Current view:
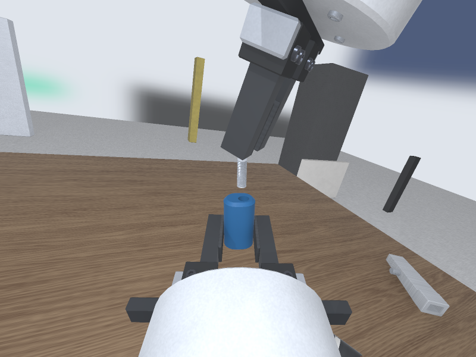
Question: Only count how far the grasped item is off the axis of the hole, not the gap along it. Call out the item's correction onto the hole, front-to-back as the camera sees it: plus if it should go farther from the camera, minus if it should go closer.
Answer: +4 mm
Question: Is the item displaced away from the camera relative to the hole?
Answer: No
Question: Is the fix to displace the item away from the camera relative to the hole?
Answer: Yes
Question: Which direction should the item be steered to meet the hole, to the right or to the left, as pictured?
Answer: It should be steered to the right.
